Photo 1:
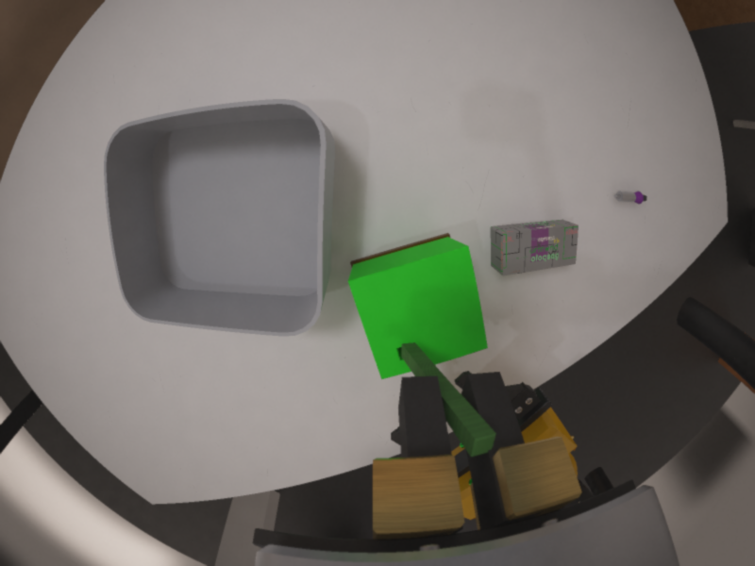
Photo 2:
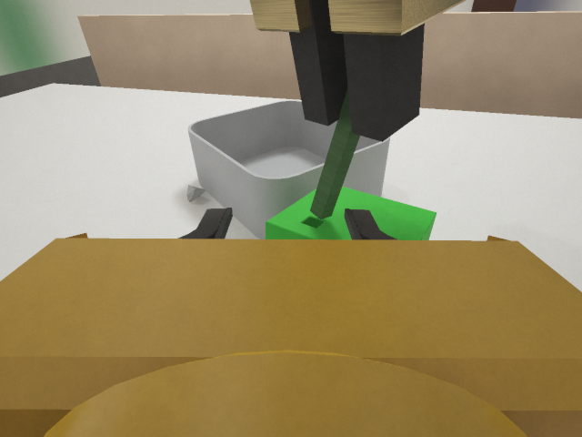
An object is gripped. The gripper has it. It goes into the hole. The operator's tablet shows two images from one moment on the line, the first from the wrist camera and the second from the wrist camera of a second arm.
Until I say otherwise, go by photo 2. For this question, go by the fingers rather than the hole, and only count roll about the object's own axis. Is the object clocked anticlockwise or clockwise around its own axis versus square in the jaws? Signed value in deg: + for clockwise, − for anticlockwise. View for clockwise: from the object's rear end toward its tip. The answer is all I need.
0
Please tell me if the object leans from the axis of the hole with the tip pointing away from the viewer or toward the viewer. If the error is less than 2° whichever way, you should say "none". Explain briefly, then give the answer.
If it were straight, the object would be seen about 62° from end-on
It's seen about 59° from end-on
Its rear end leans 62 - 59 = 3° toward the viewer, so its tip points away from the viewer
=> away
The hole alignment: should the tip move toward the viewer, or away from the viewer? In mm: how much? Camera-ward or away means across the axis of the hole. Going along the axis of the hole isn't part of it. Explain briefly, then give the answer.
Photo 2: tip at x=320, y=214, hole at x=313, y=221
Photo 1: tip at x=408, y=349, hole at x=405, y=352
Let g be the gap along the axis, d the offset away from photo 2's camera, and s the offset to the right in photo 2
s ≈ 3.2 mm
In photo 2 it looks 3.9 mm out along the axis: 0.87 g + 0.49 d - 0.01 s = 3.9
In photo 1 it looks -1.7 mm out along the axis: 0.48 g - 0.76 d - 0.43 s = -1.7
Solving: g = 3.2 mm, d = 2.4 mm
=> toward, 2.4 mm
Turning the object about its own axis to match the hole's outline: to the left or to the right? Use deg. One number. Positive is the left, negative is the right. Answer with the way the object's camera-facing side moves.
-17
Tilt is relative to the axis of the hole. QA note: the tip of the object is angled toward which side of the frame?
Left
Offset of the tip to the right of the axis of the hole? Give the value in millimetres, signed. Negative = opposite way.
+3.2
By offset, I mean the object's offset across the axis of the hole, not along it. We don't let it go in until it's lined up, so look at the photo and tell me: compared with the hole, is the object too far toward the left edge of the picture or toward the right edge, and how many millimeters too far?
Toward the right edge, 3.2 mm
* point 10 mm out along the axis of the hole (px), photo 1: x=407, y=361
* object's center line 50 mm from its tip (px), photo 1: x=443, y=394
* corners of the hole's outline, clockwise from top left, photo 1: x=396, y=348, x=411, y=344, x=414, y=356, x=400, y=360
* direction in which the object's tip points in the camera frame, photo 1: [-0.18, -0.17, 0.97]
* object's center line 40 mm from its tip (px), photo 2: x=346, y=136
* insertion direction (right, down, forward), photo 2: [-0.05, 0.88, 0.48]
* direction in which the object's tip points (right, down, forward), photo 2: [-0.22, 0.81, 0.54]
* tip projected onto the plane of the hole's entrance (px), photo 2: x=319, y=219
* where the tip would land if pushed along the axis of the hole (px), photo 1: x=407, y=346
